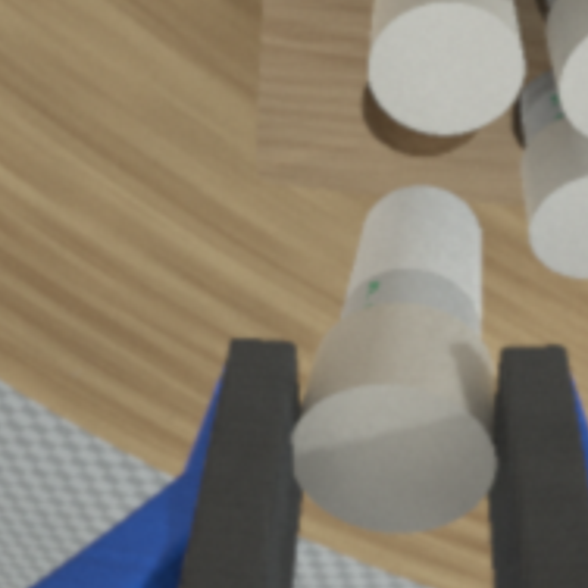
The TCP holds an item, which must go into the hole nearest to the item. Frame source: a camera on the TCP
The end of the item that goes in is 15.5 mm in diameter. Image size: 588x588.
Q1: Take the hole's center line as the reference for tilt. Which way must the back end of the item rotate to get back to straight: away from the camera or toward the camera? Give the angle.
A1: Away from the camera, 14°
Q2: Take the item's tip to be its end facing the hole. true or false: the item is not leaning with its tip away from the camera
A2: false
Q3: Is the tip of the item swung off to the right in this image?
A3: Yes.
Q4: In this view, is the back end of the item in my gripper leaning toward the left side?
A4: Yes
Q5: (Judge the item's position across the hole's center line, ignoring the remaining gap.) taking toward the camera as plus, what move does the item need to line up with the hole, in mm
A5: +4 mm
